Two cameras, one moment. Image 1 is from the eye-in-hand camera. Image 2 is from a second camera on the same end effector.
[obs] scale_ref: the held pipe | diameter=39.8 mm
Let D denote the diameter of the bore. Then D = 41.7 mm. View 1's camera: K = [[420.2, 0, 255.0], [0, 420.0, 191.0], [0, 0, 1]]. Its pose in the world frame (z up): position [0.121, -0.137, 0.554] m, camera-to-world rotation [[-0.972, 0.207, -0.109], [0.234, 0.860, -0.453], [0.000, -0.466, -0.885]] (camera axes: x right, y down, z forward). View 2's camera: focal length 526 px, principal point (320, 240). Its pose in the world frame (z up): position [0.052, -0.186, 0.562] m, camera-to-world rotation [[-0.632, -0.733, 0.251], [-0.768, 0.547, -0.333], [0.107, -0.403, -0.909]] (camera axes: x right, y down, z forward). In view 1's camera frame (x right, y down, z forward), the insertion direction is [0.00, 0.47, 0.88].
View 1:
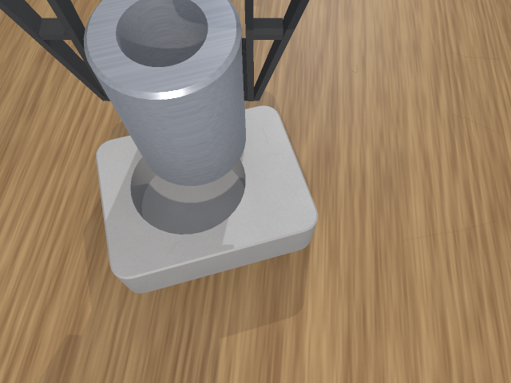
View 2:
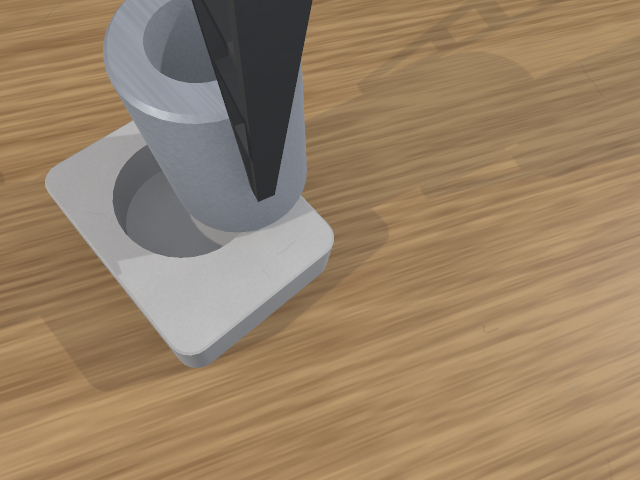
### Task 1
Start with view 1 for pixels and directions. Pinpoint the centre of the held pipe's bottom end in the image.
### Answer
(193, 137)

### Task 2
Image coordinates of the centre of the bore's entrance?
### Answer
(188, 181)

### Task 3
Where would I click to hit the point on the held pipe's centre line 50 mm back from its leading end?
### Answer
(167, 46)

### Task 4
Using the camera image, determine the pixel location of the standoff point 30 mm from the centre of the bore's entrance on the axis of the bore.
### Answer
(174, 132)

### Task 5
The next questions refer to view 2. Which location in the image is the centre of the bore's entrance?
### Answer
(185, 192)

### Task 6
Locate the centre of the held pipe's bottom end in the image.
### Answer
(240, 170)

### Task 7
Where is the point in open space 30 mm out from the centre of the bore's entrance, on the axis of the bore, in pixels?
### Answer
(170, 133)

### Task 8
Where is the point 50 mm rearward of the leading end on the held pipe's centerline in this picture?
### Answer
(207, 57)

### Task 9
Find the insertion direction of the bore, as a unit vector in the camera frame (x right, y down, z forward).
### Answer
[-0.11, 0.40, 0.91]

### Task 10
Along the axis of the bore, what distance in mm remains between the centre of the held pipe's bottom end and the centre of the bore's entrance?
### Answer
3.2 mm

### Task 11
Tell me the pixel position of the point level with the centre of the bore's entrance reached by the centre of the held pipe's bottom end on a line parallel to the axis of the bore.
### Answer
(240, 176)

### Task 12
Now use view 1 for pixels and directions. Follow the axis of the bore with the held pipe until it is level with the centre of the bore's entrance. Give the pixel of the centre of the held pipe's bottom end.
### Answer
(194, 141)

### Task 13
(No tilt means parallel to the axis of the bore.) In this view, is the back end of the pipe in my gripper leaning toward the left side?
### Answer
Yes

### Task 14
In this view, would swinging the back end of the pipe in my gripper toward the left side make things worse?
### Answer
Yes

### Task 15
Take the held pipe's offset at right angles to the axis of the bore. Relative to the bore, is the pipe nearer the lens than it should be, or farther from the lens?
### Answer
Farther

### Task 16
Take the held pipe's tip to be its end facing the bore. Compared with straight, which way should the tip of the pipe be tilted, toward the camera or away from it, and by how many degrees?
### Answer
Toward the camera, 6.6°

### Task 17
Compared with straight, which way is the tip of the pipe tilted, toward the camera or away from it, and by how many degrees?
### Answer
Away from the camera, 6.6°

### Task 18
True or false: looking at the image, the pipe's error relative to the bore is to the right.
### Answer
True

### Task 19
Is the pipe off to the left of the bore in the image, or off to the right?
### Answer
It's off to the right.

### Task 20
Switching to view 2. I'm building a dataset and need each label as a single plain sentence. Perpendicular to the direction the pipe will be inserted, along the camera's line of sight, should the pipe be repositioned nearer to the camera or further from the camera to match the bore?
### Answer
It should be repositioned nearer to the camera.

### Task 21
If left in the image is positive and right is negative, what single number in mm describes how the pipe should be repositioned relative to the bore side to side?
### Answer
+16.9 mm

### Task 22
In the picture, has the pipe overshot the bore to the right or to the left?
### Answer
It has overshot to the right.
